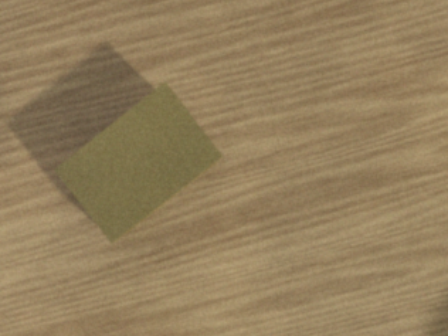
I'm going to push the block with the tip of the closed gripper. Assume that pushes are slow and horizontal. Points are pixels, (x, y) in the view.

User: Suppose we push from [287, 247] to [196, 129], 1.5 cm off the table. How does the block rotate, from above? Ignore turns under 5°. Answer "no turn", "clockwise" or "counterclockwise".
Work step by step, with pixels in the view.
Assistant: In the view, it goes mostly up.
The center of mass is at [139, 166].
The push's line passes right of the center of mass.
Pushing up, right of the center of mass, turns it counterclockwise.
Answer: counterclockwise
